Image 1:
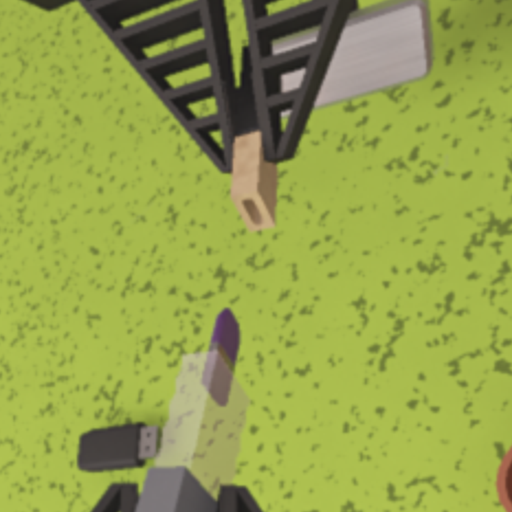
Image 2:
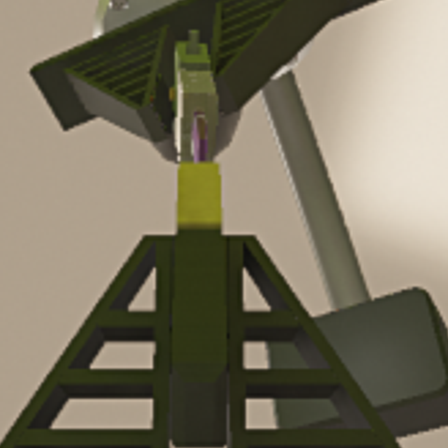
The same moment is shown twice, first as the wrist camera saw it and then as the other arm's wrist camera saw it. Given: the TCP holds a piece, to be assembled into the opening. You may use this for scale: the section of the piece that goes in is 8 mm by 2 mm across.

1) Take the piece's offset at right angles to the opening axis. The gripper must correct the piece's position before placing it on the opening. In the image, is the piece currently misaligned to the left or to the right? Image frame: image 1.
To the left
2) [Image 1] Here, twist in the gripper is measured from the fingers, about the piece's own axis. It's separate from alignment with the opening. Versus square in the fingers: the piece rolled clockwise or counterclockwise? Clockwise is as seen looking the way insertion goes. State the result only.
Counterclockwise
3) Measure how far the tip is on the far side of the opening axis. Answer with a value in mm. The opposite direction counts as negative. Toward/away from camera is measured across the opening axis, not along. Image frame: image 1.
-8.1
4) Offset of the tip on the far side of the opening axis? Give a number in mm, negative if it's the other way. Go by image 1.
-8.1
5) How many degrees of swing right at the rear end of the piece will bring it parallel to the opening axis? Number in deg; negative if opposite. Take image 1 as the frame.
7
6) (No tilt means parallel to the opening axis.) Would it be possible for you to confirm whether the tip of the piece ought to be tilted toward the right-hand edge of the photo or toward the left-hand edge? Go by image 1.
It ought to be tilted toward the left-hand edge.
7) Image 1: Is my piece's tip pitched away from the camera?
Yes.
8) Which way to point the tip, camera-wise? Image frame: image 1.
Toward the camera.
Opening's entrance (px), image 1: (253, 212)
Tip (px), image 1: (231, 317)
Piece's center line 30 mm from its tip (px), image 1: (198, 461)
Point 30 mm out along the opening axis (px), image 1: (245, 343)
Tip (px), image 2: (202, 153)
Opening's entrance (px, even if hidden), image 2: (199, 199)
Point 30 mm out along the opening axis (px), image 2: (199, 105)
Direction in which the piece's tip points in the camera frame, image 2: [0.05, 0.36, -0.93]
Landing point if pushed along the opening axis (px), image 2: (202, 251)
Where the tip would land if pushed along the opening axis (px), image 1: (241, 184)
